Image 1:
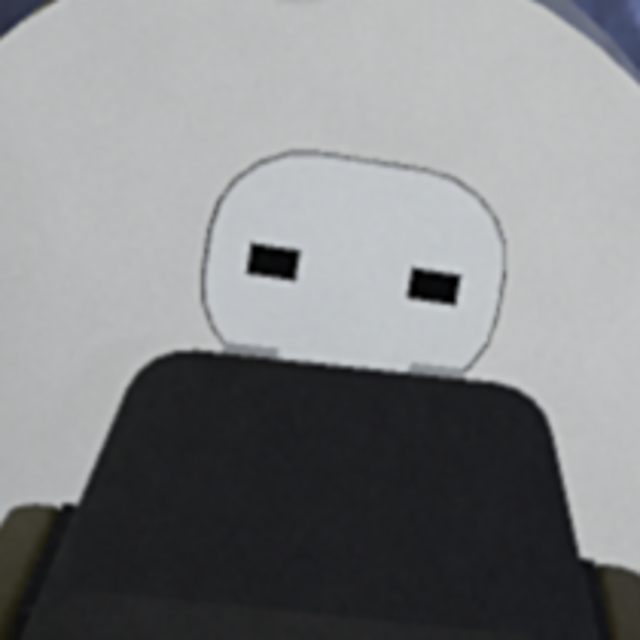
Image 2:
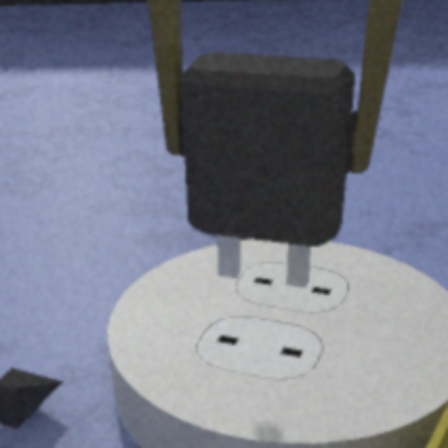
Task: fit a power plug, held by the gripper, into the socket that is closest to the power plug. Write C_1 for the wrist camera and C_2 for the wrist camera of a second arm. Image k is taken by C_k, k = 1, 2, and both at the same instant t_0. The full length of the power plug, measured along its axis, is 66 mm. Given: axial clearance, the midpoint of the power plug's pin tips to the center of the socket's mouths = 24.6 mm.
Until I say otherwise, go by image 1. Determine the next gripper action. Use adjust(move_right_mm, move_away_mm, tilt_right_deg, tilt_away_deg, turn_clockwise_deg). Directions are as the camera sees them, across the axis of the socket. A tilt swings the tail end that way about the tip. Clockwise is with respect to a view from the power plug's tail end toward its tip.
adjust(0.1, -1.4, 0, 2, 2)
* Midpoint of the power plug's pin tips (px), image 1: (343, 369)
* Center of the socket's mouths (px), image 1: (353, 274)
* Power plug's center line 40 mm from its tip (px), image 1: (325, 564)
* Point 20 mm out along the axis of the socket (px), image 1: (346, 341)
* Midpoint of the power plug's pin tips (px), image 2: (263, 279)
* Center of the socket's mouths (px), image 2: (259, 346)
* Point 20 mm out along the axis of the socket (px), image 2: (261, 294)
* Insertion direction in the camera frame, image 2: [0.03, 0.78, 0.62]
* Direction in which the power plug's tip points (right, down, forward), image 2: [0.05, 0.76, 0.64]
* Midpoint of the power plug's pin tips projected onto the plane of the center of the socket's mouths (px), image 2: (260, 343)
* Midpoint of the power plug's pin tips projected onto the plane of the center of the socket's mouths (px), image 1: (352, 283)
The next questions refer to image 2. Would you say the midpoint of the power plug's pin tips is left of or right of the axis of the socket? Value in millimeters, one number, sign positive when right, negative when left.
0.4
